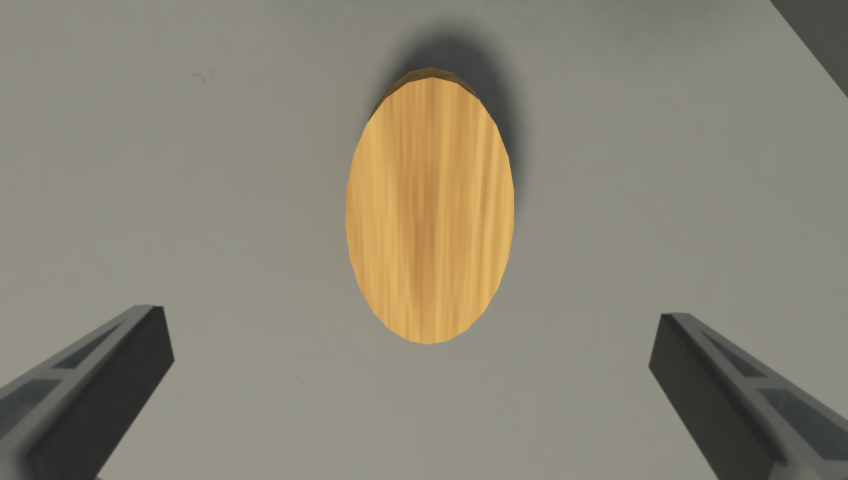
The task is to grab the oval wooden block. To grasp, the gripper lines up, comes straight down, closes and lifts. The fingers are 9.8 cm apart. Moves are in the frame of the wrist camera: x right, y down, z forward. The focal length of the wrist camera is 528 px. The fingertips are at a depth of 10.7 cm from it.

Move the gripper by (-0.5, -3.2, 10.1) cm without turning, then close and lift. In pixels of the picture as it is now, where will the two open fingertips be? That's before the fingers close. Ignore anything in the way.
(281, 205) and (531, 209)

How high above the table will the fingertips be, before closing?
1.5 cm

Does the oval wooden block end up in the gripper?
Yes.
